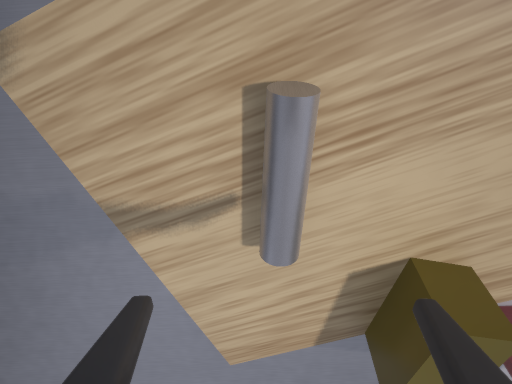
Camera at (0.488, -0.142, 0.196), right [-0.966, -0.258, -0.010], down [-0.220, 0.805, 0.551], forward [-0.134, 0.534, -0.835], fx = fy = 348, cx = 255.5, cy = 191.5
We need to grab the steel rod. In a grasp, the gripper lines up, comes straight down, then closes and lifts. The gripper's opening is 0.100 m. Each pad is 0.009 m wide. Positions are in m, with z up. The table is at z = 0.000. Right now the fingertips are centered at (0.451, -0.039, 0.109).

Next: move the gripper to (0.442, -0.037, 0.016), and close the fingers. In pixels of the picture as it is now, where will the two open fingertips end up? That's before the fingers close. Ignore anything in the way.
(206, 184) and (369, 185)

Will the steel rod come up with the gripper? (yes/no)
yes

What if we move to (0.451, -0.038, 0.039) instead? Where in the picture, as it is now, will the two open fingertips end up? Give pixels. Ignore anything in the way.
(184, 201) and (366, 202)

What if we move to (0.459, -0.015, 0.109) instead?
(128, 336) and (367, 339)

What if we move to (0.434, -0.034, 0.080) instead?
(202, 266) and (417, 268)

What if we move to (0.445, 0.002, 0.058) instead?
(178, 278) and (354, 280)

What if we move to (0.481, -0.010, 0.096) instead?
(86, 308) and (310, 310)

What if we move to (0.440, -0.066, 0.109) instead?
(190, 259) and (480, 262)

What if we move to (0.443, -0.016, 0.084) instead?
(178, 294) and (387, 296)
